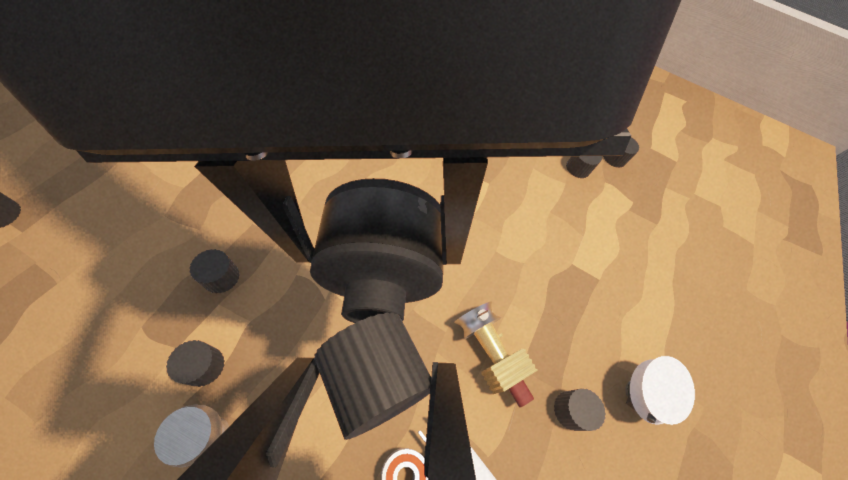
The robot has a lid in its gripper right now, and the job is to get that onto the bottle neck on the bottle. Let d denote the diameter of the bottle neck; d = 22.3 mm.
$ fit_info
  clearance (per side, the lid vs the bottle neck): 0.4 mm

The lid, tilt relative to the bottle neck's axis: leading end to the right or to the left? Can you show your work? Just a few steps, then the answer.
Leading end at (359,337)
20 mm back along its center line: (387,401)
If it were straight, that would be at (348,410)
The difference has a component of 36.8 px to the right
At about 3.63 px/mm, that's 36.8 / 3.63 = 10.1 mm
Its tail end leans asin(10.1 / 20) = 30° that way, so its leading end points to the left
So: left
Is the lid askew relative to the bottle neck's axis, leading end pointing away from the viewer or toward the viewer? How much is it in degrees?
away, 7°
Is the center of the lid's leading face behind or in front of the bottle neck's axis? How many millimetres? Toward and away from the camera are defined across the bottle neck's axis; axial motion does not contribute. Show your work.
Leading end at (359,337), bottle neck at (372,318)
Gap along the axis ≈ 10.7 mm
Pushed straight on, it lands at (363,304)
Its miss has a component of 13.3 px toward the viewer
Scale that way ≈ 0.89 px/mm
Offset = 13.3 / 0.89 = 14.9 mm
So: in front, 14.9 mm
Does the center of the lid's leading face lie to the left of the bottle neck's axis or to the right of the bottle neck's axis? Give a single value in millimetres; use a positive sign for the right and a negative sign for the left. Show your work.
Leading end at (359,337), bottle neck at (372,318)
Gap along the axis ≈ 10.7 mm
Pushed straight on, it lands at (363,304)
Its miss has a component of 10.6 px to the left
Scale that way ≈ 3.0 px/mm
Offset = 10.6 / 3.0 = 3.5 mm
So: -3.5
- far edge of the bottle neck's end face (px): (371,326)
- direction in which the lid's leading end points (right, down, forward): [-0.47, -0.77, 0.44]
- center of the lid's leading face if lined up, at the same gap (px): (368,349)
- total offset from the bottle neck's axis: 15.4 mm
